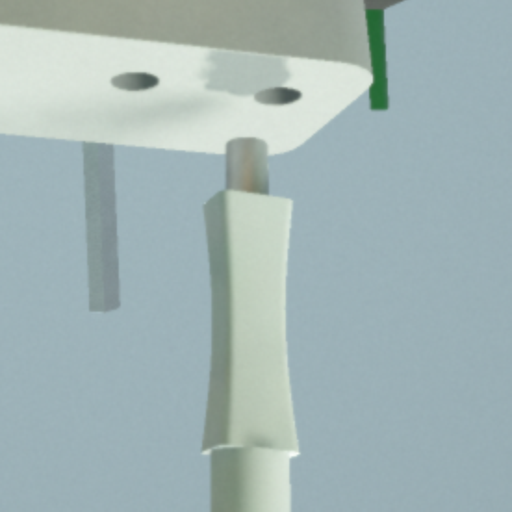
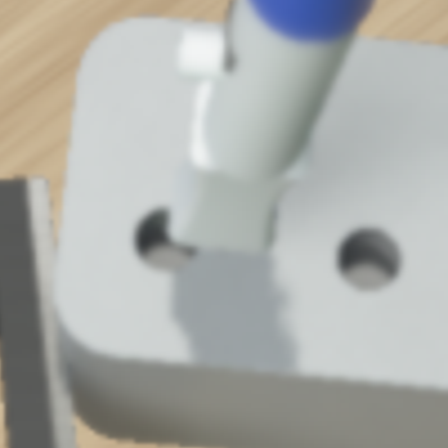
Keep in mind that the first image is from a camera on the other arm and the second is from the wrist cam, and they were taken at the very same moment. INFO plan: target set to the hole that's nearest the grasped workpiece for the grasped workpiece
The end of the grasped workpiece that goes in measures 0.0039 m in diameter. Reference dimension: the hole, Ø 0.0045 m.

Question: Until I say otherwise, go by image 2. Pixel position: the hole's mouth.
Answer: [166, 238]
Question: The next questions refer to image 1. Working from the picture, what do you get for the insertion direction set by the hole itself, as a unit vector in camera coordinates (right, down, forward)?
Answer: [0.00, -0.89, 0.45]
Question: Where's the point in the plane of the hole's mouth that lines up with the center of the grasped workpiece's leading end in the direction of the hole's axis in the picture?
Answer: [243, 94]
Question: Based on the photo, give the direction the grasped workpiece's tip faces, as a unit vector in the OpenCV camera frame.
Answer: [0.06, -0.89, 0.46]
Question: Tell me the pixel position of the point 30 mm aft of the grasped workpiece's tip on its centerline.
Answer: [250, 488]
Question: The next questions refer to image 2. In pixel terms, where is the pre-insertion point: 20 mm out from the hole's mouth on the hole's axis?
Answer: [168, 171]
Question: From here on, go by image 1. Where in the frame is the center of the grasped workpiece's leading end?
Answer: [246, 144]
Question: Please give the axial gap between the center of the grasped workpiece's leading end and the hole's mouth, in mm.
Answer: 5.0 mm
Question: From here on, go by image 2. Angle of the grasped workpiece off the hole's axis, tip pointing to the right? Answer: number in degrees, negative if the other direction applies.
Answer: -3
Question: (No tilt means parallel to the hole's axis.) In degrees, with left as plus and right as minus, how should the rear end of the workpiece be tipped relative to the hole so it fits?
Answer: +3°
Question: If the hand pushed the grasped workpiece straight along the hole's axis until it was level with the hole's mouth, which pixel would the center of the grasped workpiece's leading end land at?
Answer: [215, 242]
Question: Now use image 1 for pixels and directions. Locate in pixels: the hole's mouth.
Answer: [277, 97]
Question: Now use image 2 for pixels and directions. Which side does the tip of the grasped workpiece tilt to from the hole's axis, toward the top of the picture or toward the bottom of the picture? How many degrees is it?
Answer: 0°
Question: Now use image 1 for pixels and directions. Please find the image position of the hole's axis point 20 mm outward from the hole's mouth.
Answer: [294, 308]
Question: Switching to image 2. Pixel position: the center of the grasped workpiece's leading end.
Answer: [217, 226]
